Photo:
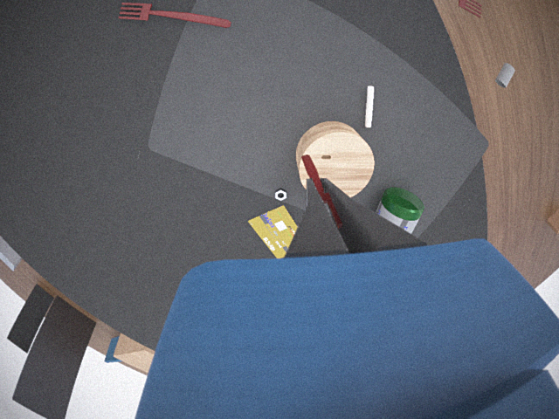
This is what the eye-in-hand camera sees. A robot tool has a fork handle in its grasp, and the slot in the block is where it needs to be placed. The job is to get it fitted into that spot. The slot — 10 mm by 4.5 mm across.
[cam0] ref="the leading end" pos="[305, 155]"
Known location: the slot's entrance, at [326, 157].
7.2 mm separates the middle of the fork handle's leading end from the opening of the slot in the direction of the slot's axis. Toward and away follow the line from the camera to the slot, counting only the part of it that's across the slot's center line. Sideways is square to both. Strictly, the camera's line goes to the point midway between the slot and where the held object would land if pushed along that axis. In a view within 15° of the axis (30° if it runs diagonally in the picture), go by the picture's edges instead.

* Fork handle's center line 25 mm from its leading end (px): [308, 163]
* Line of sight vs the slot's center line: 27°
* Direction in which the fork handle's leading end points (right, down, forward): [-0.02, -0.43, 0.90]
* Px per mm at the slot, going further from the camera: 0.9
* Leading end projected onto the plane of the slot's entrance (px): [304, 152]
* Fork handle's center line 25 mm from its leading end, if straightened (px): [308, 167]

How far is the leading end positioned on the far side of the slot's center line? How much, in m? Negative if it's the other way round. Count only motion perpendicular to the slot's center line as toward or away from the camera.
-0.0134

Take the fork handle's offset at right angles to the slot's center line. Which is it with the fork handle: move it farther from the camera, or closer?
Move it farther from the camera, 13.4 mm.

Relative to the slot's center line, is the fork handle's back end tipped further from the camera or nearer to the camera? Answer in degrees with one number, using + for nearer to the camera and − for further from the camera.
8

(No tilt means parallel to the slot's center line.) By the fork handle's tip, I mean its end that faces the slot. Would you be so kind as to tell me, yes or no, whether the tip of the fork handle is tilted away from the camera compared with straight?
Yes

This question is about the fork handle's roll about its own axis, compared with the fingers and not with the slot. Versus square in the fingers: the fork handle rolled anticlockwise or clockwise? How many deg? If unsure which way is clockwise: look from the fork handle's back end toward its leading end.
Unclear from this view: somewhere between 18° clockwise and 13° anticlockwise. I'd look again from closer, or from another side.

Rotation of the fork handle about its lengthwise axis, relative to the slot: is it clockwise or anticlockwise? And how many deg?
Can't tell exactly from this view: probably between 5° clockwise and 26° anticlockwise. A closer look or another angle would help.

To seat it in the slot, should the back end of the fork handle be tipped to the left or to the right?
left
